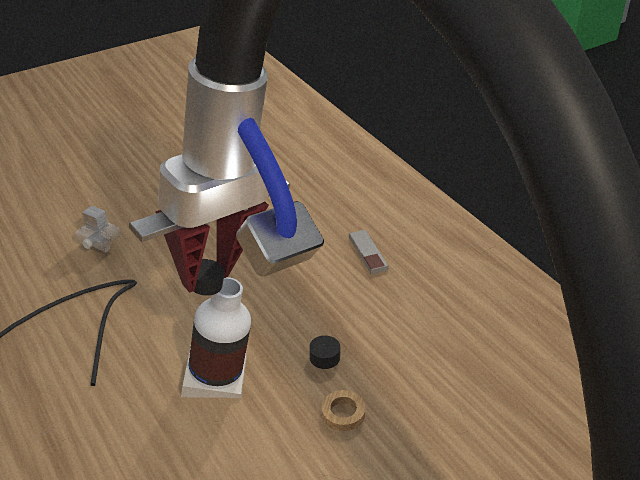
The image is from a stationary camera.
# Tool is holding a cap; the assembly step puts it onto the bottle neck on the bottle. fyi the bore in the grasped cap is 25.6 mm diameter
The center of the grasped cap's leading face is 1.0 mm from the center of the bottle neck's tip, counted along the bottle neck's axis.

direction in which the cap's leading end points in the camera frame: [-0.21, 0.78, 0.59]
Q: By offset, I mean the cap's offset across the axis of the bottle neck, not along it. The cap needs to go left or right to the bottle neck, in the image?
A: Right
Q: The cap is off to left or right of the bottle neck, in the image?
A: Left
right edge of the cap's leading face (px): (222, 286)
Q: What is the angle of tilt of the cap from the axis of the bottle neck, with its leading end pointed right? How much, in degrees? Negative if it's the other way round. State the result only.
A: -1.4
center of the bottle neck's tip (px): (227, 287)
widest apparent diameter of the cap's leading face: 35 px
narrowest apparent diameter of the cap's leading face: 23 px
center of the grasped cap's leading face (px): (205, 284)
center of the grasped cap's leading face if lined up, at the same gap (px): (228, 286)
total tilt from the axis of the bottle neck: 2.2 degrees
